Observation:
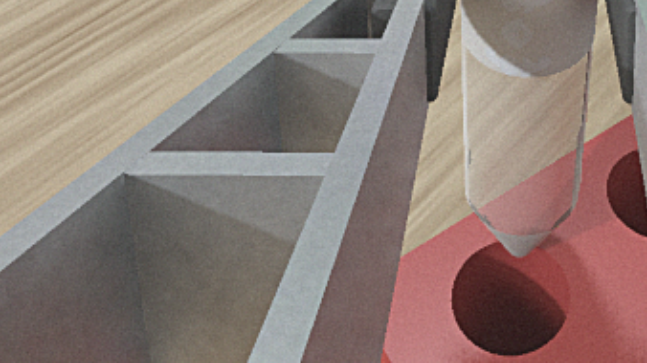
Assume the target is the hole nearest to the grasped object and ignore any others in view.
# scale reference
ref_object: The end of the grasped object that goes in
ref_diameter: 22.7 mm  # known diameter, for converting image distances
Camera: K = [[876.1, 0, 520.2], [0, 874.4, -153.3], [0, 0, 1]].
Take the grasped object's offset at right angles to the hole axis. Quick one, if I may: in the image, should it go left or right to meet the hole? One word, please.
left
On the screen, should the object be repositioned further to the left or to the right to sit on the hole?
It should be repositioned further to the left.
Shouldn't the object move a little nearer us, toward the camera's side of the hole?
Yes
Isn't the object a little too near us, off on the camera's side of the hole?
No
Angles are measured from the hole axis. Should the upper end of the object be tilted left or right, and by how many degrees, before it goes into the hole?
Left, 2 degrees
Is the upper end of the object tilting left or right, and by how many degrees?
Right, 2 degrees
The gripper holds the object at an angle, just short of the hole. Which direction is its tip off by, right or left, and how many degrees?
Left, 2 degrees
